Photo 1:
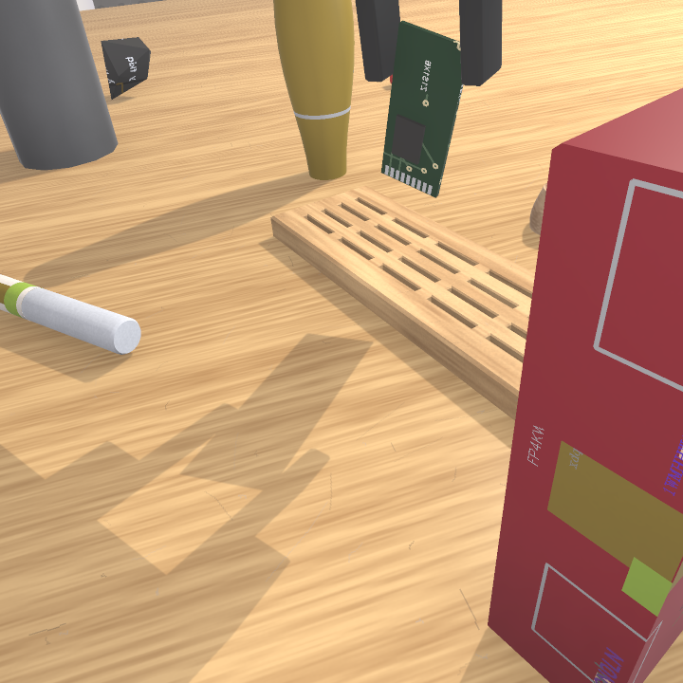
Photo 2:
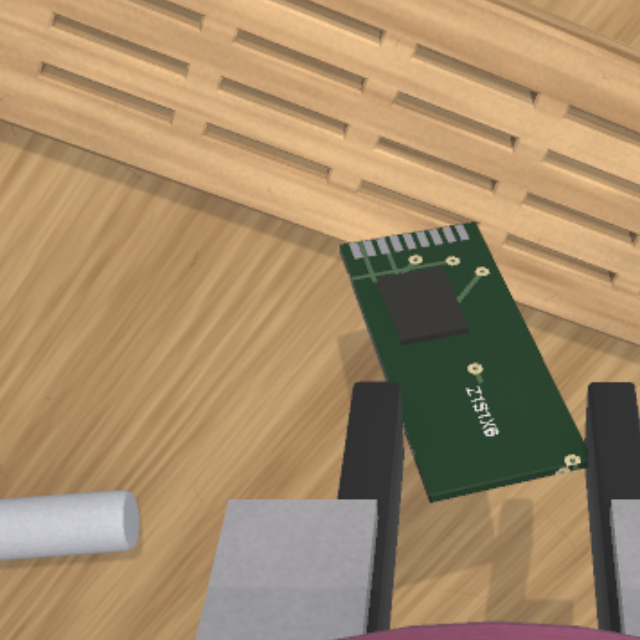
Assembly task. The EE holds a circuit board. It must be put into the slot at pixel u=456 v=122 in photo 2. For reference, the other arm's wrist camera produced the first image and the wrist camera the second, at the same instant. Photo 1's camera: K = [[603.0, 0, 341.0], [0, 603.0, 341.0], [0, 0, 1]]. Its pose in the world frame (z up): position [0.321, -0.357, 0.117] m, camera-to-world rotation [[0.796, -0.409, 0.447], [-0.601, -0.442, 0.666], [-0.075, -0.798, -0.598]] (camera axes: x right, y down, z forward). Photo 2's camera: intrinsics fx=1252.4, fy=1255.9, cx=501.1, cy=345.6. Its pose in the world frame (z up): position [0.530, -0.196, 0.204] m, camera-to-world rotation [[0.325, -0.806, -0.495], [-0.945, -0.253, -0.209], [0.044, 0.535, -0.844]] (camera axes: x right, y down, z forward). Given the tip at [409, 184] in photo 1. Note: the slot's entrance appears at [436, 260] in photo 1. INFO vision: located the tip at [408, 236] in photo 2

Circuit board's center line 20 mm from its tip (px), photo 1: [418, 131]
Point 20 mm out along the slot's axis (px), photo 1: [438, 207]
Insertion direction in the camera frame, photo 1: [0.07, 0.80, 0.60]
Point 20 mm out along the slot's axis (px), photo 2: [457, 173]
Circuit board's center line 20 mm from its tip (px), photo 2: [445, 324]
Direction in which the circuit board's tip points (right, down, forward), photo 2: [-0.31, -0.66, 0.68]
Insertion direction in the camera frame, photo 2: [-0.04, -0.54, 0.84]
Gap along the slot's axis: 29.2 mm
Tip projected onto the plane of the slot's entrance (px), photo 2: [411, 155]
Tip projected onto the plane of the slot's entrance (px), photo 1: [409, 263]
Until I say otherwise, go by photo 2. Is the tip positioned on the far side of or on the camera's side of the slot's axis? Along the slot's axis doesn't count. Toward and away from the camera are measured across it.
Far side
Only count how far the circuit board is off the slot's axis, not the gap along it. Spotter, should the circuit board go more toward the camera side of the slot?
Yes
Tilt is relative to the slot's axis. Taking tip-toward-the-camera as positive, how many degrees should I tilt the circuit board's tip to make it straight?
-11 degrees
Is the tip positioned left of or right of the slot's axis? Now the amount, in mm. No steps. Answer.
7.4 mm left
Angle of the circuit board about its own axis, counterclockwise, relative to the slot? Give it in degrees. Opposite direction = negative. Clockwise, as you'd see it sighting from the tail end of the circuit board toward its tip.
23
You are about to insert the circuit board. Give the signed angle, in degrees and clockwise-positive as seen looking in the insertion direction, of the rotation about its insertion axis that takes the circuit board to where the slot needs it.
+23°
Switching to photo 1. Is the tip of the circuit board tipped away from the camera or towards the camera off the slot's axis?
Away
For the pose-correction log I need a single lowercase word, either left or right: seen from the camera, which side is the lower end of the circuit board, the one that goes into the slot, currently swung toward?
left
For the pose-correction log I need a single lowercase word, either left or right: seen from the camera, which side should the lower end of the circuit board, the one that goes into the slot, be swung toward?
right
